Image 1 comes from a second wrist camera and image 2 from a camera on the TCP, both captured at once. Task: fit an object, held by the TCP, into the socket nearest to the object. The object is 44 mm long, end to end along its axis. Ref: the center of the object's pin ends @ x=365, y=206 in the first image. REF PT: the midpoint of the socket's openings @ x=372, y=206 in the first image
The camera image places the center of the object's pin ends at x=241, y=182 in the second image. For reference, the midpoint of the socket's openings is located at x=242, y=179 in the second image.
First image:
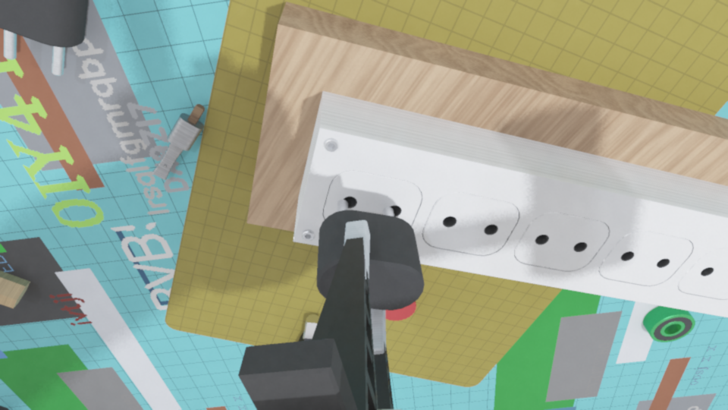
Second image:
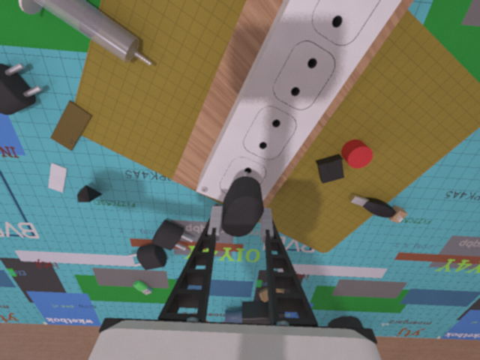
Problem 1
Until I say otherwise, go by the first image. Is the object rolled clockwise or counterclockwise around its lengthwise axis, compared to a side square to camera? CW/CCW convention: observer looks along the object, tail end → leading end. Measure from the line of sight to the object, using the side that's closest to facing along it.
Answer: clockwise

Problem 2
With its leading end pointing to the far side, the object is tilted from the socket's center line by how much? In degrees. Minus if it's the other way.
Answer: -0.3

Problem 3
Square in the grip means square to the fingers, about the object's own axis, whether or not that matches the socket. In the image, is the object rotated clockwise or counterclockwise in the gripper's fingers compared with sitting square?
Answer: clockwise

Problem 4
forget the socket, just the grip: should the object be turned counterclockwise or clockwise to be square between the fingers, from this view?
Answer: counterclockwise
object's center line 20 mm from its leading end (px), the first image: x=367, y=239
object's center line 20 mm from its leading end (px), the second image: x=241, y=197
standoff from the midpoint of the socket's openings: 0.7 mm
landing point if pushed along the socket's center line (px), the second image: x=241, y=182
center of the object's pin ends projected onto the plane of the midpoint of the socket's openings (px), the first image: x=365, y=205
